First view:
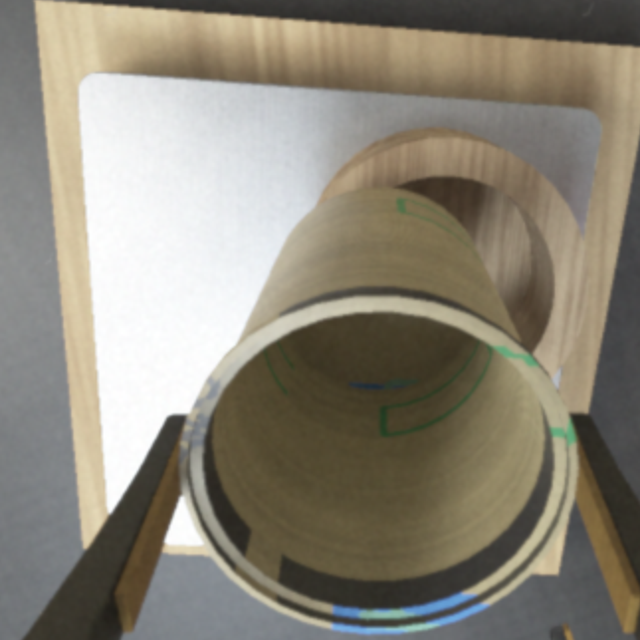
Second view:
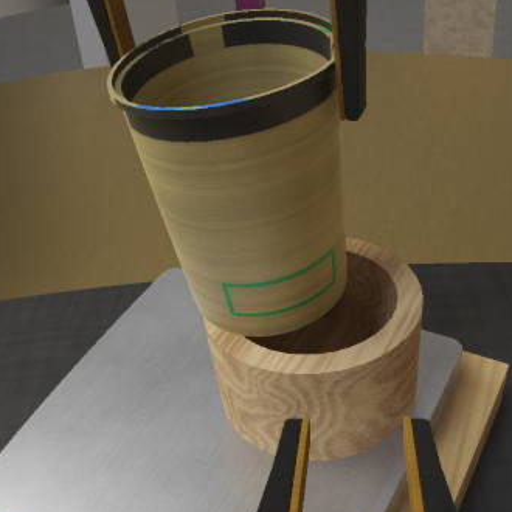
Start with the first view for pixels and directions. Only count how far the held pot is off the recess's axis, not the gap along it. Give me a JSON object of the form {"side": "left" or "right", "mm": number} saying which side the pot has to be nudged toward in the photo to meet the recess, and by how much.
{"side": "right", "mm": 12.5}
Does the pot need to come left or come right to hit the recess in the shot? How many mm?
Right, 12.5 mm
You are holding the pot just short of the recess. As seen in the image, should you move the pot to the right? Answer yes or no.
Yes
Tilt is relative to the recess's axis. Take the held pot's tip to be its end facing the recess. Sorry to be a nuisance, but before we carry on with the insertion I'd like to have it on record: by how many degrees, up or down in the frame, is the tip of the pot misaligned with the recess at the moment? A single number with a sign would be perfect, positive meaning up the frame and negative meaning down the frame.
+7°
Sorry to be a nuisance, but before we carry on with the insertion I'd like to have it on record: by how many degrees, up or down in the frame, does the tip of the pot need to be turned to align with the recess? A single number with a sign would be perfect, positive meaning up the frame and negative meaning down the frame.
-7°
